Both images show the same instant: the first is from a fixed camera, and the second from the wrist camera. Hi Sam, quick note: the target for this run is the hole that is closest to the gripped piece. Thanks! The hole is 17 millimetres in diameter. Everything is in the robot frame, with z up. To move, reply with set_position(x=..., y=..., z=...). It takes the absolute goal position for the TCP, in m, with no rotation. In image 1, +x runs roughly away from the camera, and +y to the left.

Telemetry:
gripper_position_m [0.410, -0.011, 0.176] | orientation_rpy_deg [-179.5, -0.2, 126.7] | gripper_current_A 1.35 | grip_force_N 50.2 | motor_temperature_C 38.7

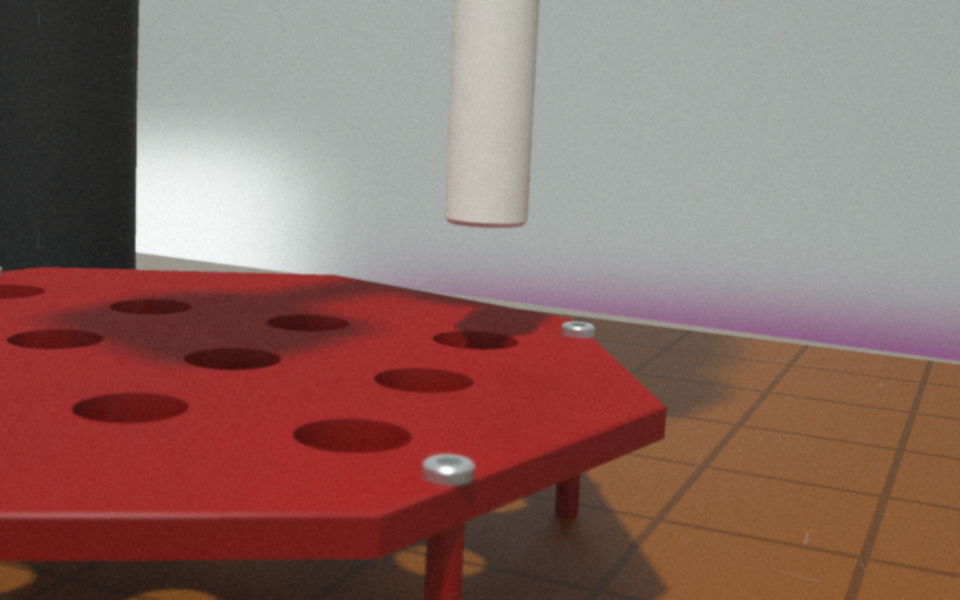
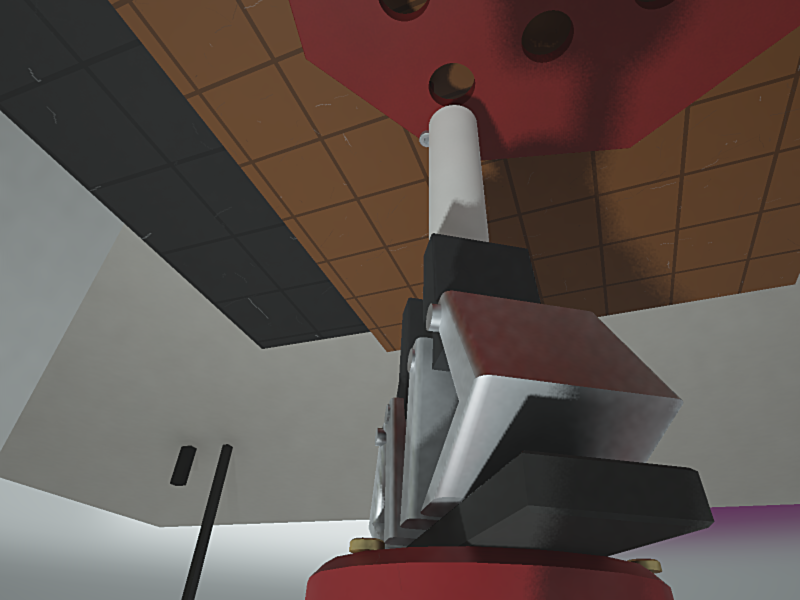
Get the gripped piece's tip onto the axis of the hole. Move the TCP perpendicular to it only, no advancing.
set_position(x=0.409, y=-0.010, z=0.176)

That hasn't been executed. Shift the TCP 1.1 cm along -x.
set_position(x=0.399, y=-0.011, z=0.176)
